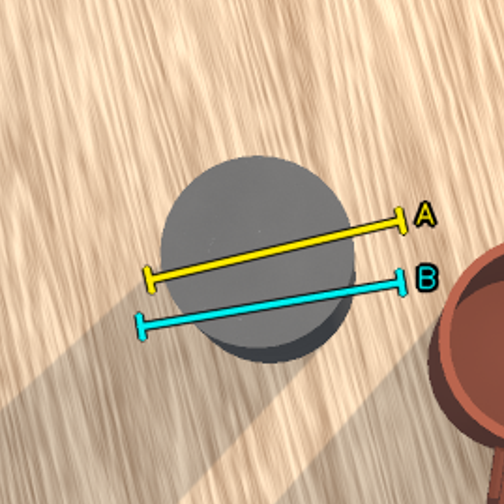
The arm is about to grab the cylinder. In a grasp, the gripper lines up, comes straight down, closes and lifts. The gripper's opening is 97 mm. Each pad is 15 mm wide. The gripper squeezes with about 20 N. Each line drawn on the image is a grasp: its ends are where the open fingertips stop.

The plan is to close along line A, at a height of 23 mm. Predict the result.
It's held firmly, and lifts cleanly.
